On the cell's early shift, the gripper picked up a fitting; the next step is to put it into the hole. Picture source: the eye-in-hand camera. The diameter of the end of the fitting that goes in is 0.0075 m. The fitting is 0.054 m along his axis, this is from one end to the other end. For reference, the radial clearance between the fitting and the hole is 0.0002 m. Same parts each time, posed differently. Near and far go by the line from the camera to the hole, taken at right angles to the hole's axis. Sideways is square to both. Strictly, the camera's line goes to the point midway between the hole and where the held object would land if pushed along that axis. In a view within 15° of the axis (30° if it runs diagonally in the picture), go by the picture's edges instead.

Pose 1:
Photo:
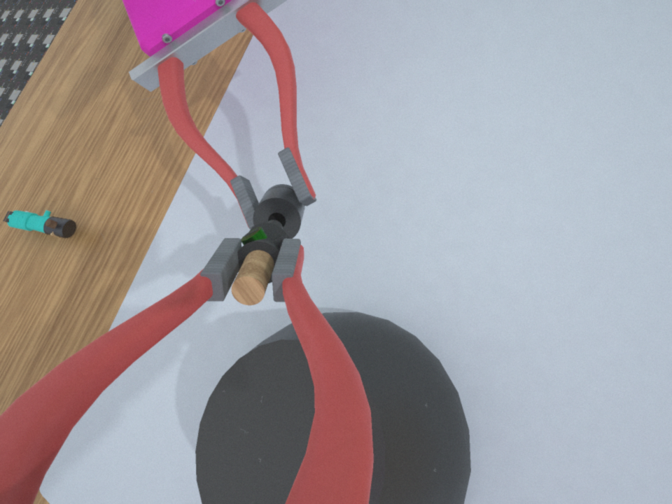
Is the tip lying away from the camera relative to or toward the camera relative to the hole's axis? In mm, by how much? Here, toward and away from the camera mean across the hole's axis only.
0.0 mm
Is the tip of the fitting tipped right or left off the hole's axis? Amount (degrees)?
0 degrees

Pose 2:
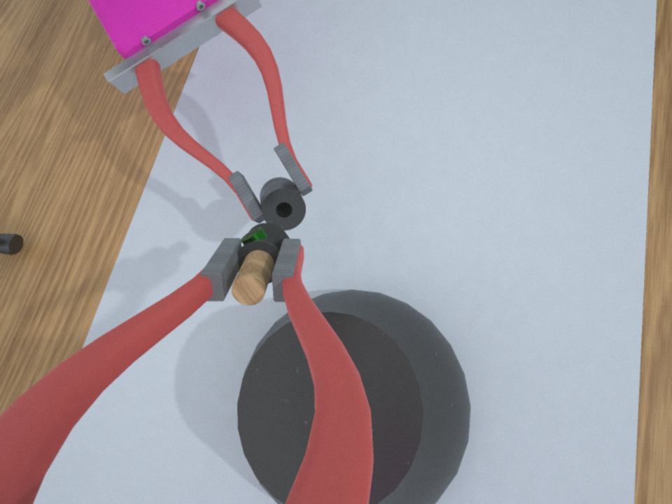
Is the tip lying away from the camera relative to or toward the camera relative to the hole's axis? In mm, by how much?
toward, 1.5 mm
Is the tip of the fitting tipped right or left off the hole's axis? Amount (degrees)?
right, 13 degrees

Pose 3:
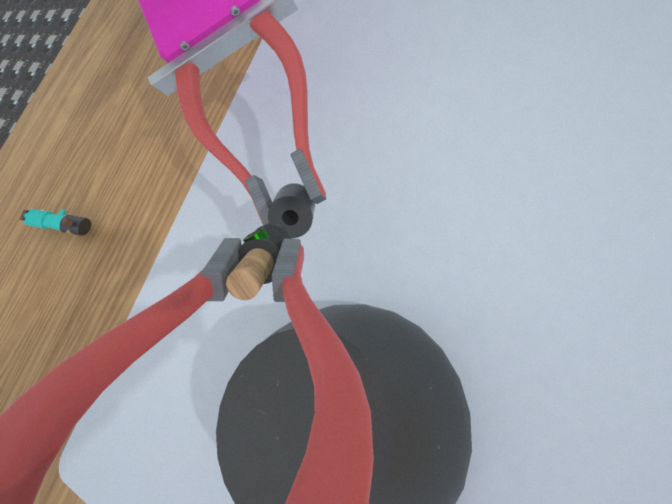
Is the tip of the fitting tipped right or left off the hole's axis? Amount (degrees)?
right, 6 degrees

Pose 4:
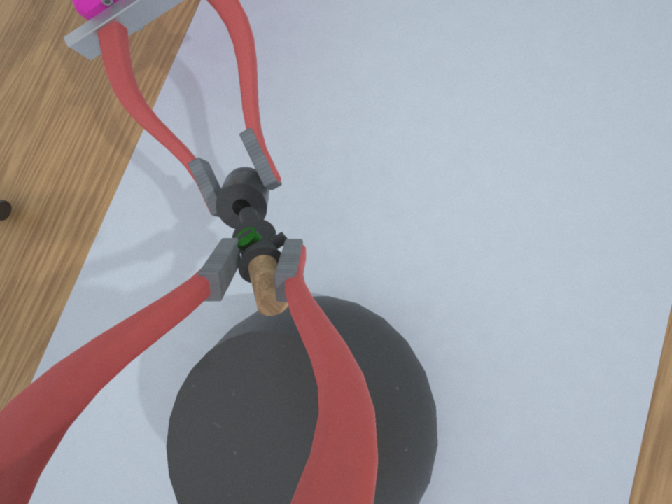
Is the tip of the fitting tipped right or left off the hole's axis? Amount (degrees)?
left, 15 degrees

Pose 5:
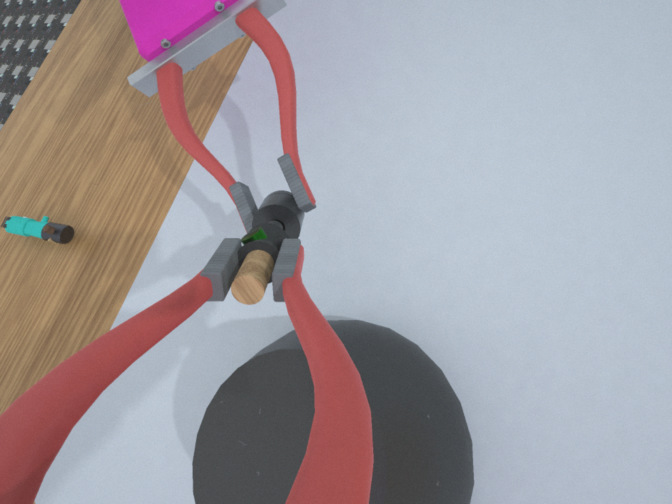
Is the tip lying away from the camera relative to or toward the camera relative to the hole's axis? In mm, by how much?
toward, 1.4 mm
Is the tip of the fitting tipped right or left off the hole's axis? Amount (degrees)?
0 degrees

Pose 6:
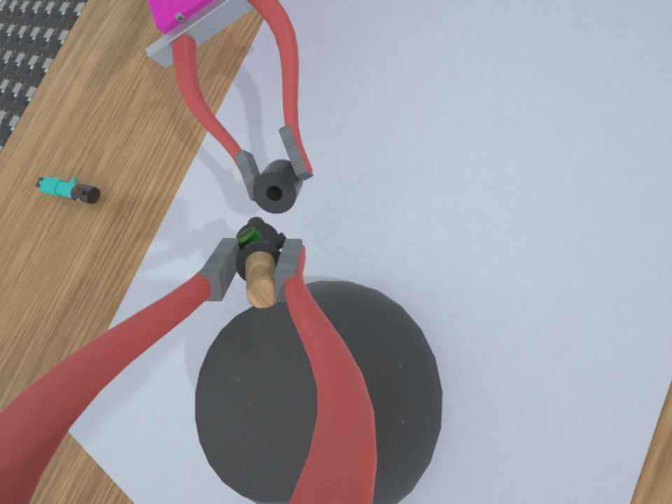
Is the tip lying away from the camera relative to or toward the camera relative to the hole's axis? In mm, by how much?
away, 4.0 mm
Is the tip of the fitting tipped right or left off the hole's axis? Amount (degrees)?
left, 14 degrees

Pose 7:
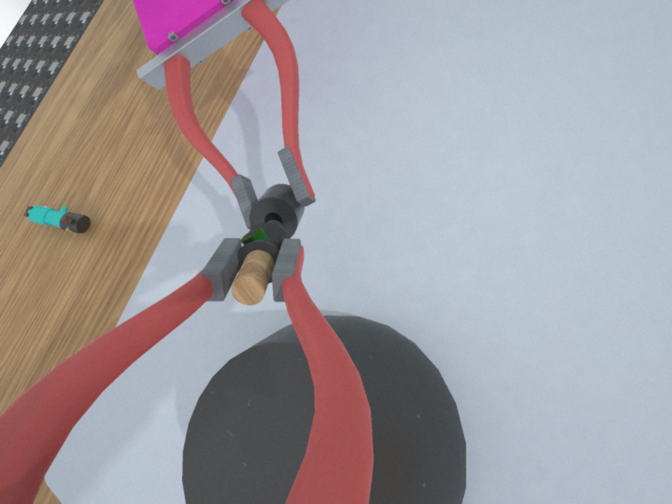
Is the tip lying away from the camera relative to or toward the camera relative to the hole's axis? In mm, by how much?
away, 0.1 mm
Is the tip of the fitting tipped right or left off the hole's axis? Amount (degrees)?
left, 3 degrees

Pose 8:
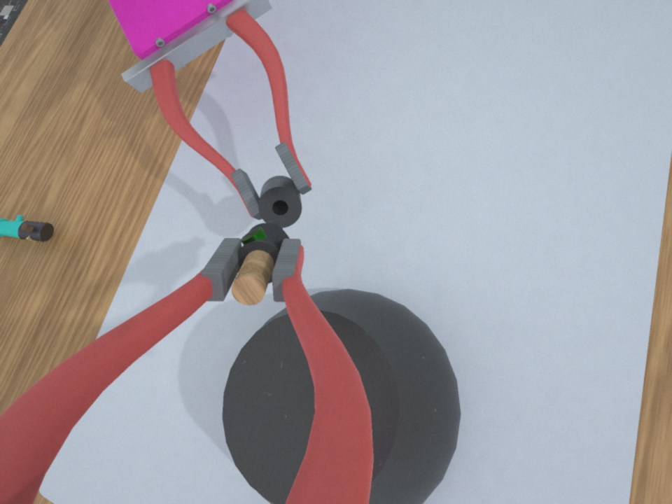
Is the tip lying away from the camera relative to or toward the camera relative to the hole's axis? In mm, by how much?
toward, 0.5 mm
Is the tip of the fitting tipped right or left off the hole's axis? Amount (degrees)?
right, 7 degrees
